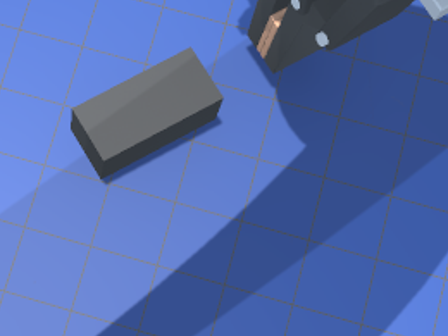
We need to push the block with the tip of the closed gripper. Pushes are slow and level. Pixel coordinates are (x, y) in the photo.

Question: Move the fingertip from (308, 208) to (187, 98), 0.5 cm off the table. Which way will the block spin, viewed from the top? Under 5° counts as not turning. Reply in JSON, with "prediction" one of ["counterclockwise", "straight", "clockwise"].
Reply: {"prediction": "counterclockwise"}
